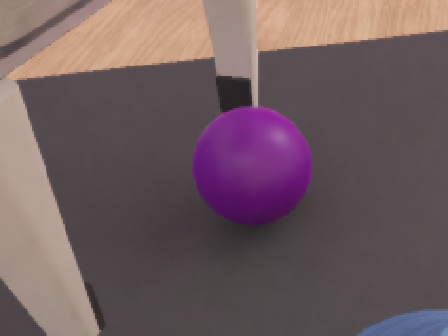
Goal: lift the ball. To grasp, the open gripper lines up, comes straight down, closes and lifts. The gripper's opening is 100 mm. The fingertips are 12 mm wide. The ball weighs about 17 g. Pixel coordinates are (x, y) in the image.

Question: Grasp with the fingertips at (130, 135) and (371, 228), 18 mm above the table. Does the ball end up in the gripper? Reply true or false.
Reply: true
